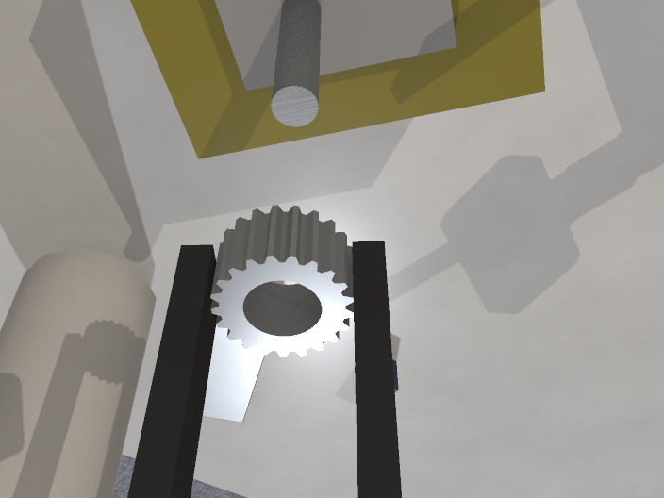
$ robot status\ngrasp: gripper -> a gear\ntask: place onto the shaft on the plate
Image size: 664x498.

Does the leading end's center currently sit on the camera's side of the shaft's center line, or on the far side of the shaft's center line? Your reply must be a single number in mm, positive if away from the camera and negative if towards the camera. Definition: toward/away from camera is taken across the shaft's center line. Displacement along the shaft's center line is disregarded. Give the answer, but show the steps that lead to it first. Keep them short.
Leading end at [286, 257], shaft at [294, 106]
Gap along the axis ≈ 53.7 mm
Pushed straight on, it lands at [295, 113]
Its miss has a component of 6.9 px away from the camera
Scale that way ≈ 3.41 px/mm
Offset = 6.9 / 3.41 = 2.0 mm
Answer: 2.0
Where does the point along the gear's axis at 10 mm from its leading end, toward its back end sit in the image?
[283, 292]
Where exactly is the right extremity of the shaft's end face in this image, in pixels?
[318, 108]
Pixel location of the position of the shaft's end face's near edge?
[296, 85]
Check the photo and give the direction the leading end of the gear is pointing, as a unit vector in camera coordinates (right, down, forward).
[0.00, -0.67, 0.74]
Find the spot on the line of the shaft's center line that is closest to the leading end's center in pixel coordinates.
[284, 250]
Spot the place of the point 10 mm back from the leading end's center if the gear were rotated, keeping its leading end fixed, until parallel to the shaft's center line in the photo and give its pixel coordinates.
[283, 292]
